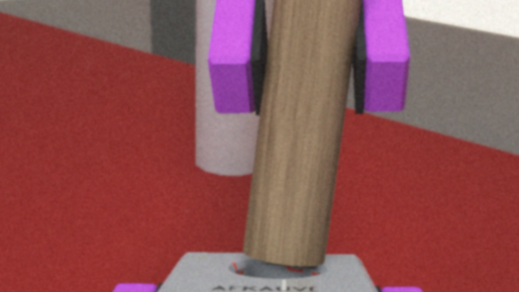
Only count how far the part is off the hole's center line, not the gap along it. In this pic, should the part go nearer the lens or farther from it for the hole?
Nearer

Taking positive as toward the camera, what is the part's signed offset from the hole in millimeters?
-8.7 mm

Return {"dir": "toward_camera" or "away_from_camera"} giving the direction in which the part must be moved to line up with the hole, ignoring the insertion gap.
{"dir": "toward_camera"}

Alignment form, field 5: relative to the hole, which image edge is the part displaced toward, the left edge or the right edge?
Right edge

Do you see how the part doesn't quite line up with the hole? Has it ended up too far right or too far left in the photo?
It's ended up too far right.

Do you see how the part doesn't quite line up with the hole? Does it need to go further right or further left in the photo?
It needs to go further left.

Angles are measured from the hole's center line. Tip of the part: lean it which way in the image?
Right

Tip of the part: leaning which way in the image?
Left

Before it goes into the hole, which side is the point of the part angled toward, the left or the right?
It's angled toward the left.
